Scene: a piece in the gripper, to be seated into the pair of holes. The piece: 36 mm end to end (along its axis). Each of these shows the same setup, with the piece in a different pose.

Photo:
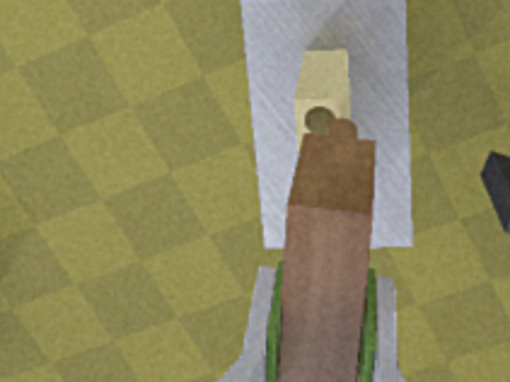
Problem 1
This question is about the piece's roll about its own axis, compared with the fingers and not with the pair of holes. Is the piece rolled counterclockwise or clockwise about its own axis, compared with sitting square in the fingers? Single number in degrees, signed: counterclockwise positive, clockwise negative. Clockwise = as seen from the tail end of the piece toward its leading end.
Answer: 0
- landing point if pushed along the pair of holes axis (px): (338, 187)

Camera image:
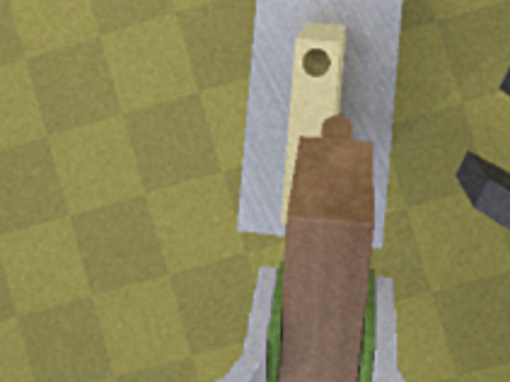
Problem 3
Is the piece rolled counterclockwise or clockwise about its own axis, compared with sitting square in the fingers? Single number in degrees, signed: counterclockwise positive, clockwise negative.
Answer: 0
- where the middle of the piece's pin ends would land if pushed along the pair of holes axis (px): (337, 167)

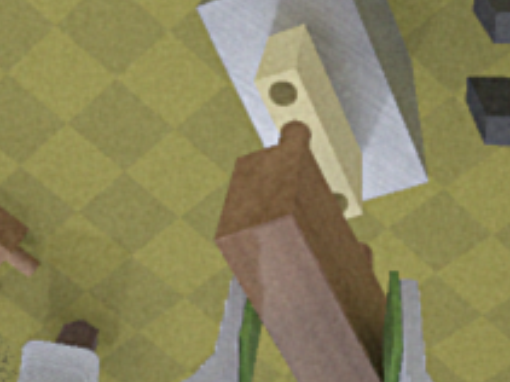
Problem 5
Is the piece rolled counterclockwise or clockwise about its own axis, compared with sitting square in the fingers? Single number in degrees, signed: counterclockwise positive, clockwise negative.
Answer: 27
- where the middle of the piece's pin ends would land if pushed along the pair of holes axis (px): (332, 143)

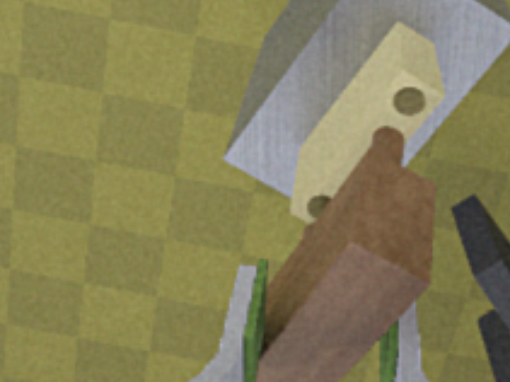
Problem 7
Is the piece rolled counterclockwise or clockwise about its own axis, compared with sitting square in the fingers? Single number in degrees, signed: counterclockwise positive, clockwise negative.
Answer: -23
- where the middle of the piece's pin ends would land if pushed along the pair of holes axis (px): (351, 176)
